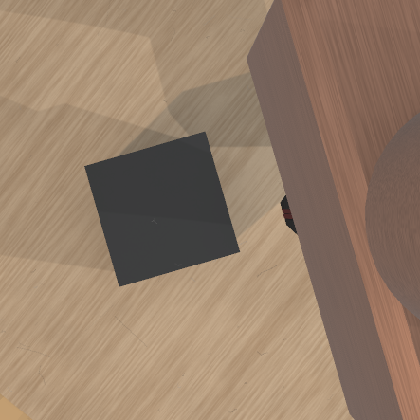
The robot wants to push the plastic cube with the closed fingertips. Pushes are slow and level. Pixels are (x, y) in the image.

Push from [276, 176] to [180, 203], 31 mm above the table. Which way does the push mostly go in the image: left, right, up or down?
left

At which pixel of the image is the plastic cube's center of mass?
[163, 209]

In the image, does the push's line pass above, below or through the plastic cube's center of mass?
Through it

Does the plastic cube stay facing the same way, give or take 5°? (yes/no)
yes
